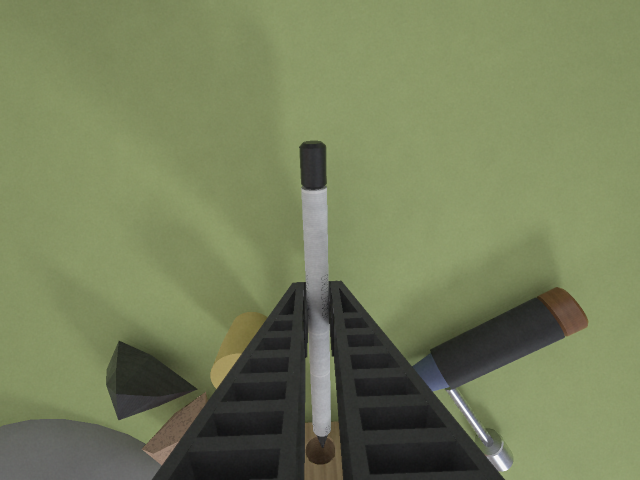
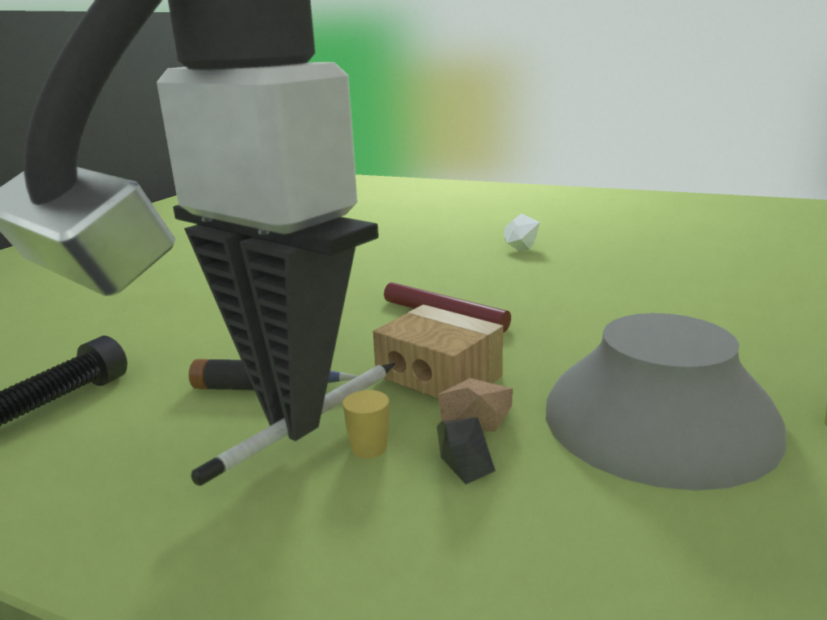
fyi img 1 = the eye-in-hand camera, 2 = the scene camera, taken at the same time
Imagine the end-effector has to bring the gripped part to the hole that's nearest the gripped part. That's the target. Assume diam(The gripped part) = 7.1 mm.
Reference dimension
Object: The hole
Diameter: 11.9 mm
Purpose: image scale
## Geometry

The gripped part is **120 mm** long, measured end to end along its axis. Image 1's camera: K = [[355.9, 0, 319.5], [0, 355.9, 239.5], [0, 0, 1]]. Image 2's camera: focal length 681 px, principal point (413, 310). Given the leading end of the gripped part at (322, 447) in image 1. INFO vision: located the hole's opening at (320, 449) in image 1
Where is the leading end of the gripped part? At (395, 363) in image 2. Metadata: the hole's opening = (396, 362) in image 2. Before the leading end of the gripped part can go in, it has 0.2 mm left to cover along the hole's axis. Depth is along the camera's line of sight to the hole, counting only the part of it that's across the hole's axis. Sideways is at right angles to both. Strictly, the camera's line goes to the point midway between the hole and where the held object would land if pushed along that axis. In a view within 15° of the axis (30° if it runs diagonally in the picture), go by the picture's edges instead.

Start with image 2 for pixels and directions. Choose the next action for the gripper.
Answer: It's lined up and straight, so guide it straight in.
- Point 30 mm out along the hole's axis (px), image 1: (318, 395)
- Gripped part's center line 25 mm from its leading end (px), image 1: (321, 403)
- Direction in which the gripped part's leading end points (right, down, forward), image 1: [0.02, 0.91, 0.42]
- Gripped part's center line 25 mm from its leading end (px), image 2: (361, 382)
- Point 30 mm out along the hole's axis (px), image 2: (356, 385)
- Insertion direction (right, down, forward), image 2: [0.63, -0.32, 0.71]
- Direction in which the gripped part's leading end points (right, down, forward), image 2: [0.63, -0.32, 0.71]
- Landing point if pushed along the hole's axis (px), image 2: (395, 363)
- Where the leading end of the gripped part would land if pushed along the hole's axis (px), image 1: (322, 447)
